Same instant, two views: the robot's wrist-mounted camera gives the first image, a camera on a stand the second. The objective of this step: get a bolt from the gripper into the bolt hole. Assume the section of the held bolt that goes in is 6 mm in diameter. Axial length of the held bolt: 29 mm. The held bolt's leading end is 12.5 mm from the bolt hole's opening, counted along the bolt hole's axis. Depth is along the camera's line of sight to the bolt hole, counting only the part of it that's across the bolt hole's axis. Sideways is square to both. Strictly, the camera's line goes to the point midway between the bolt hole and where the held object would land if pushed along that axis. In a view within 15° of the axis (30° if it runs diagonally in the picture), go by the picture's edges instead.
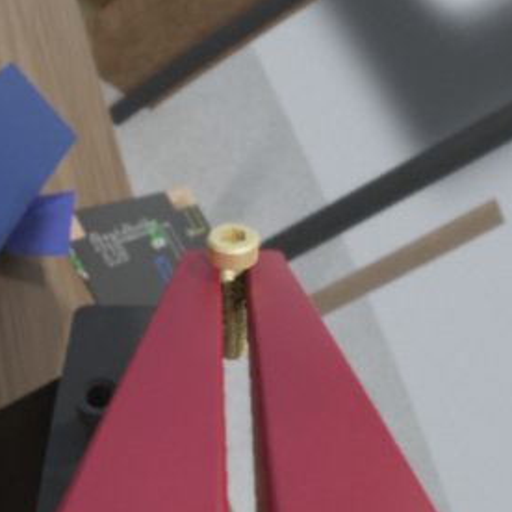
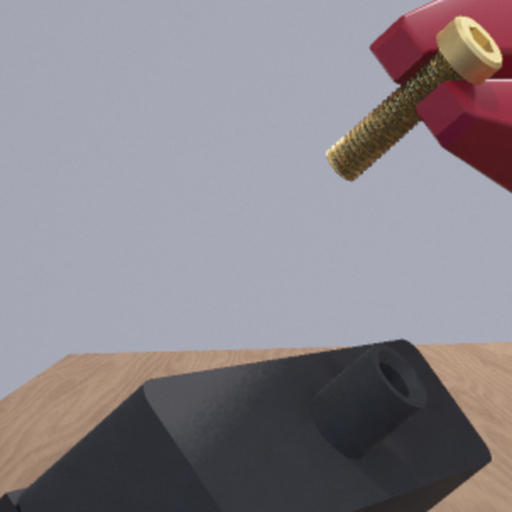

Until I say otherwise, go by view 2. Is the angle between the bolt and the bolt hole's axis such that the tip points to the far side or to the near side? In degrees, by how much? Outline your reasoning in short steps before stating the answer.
If it were straight, the bolt would be seen about 70° from end-on
It's seen about 66° from end-on
Its tail end leans 70 - 66 = 4° to the near side, so its tip points to the far side
So: far side, 4°
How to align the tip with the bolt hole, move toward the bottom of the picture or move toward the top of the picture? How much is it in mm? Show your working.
Tip at [340, 166], bolt hole at [399, 375]
Gap along the axis ≈ 12.5 mm
Pushed straight in, it lands at [282, 219]
Its miss has a component of 194.4 px toward the top of the picture
Scale that way ≈ 6.77 px/mm
Offset = 194.4 / 6.77 = 28.7 mm
So: down, 28.7 mm
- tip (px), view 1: [232, 350]
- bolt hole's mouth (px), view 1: [98, 393]
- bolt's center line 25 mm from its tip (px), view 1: [232, 253]
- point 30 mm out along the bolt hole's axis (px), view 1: [80, 295]
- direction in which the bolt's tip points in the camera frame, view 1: [0.03, 0.78, 0.63]
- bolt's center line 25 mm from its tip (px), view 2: [461, 57]
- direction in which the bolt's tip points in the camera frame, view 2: [-0.71, 0.56, 0.41]
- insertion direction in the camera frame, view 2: [-0.72, 0.59, 0.35]
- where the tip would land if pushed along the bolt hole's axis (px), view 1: [230, 387]
